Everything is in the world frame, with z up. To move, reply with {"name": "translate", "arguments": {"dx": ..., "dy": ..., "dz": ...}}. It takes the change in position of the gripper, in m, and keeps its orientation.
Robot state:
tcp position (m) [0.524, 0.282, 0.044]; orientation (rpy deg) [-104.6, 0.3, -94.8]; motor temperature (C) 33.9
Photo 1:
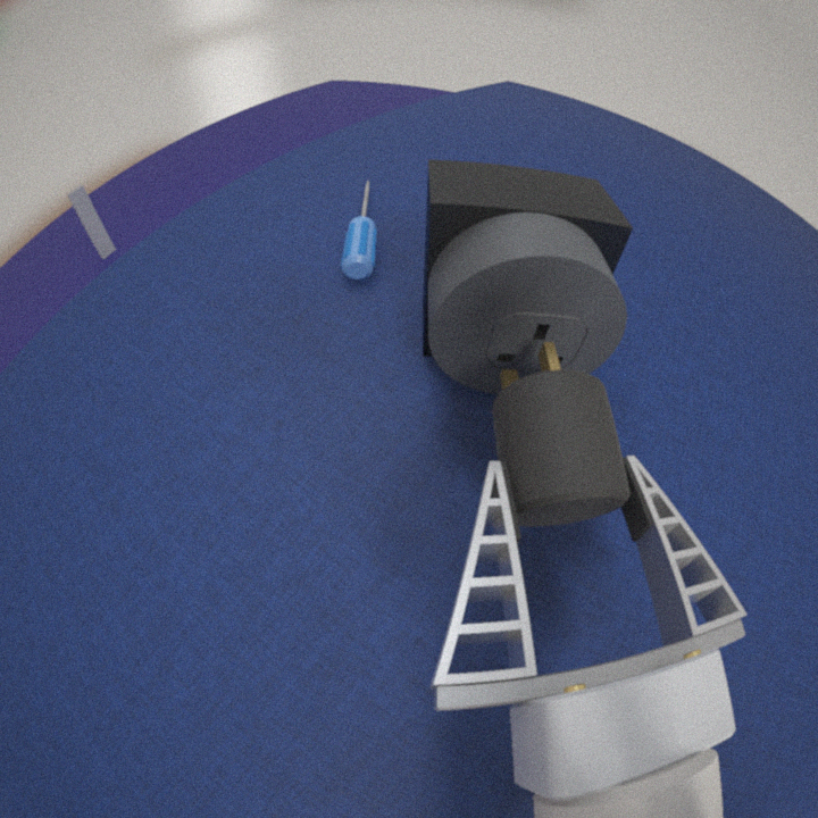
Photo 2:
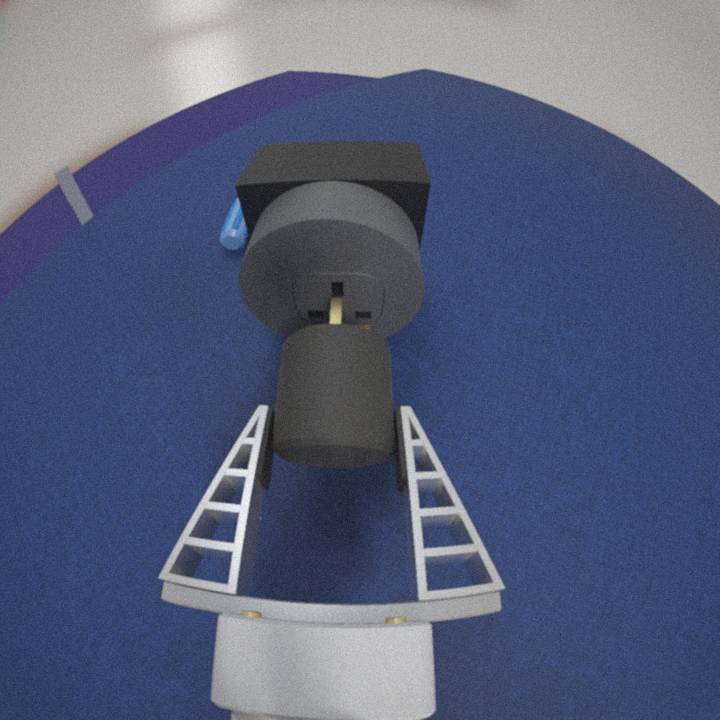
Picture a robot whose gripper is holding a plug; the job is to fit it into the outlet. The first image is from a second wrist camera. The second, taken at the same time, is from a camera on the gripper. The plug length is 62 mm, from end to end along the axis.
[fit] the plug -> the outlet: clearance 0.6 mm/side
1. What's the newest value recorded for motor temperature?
33.9 C

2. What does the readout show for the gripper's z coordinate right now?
0.044
